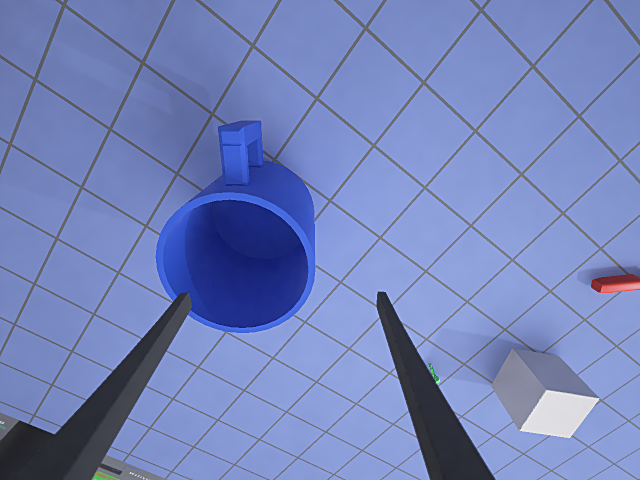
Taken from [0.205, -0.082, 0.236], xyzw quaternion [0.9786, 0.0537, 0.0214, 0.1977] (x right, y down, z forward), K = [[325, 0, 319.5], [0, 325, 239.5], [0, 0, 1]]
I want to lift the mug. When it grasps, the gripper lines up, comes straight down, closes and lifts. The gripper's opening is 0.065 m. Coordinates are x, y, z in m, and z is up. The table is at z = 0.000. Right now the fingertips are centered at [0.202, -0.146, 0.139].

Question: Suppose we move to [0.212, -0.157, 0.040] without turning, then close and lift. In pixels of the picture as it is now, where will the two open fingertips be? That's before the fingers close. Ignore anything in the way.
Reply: [260, 229] and [361, 229]

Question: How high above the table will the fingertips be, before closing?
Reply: 0.040 m

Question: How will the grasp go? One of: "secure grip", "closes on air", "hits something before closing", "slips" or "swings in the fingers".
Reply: secure grip

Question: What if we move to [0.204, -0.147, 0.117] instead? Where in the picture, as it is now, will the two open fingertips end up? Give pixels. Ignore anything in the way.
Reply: [216, 271] and [373, 271]

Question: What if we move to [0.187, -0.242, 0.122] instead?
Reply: [180, 437] and [308, 435]

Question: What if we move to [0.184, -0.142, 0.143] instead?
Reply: [133, 292] and [329, 291]

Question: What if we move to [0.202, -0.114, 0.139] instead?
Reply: [186, 214] and [394, 214]
